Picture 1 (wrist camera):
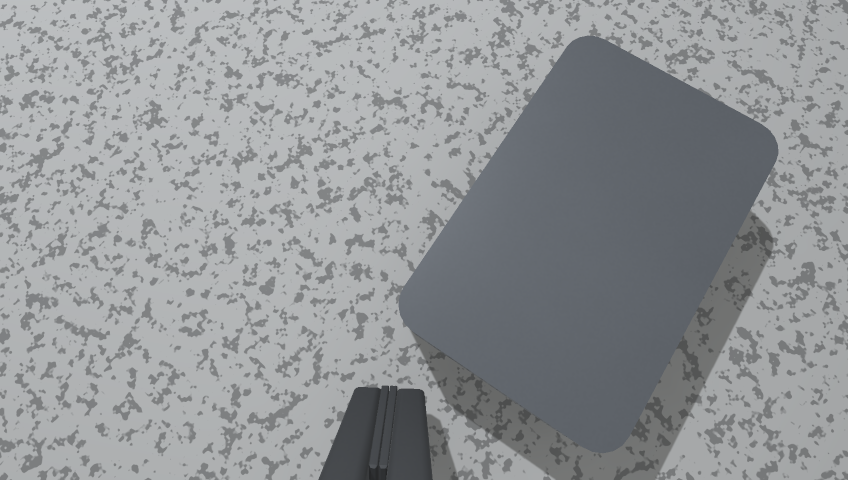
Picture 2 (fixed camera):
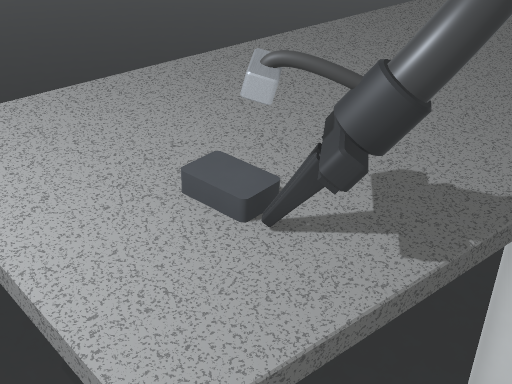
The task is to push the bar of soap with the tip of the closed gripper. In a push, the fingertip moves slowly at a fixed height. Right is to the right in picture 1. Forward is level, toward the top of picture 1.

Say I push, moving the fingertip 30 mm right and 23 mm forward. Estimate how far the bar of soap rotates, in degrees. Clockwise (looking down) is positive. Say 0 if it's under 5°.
0

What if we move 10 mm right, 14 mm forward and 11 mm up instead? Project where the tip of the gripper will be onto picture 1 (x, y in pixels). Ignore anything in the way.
(427, 343)
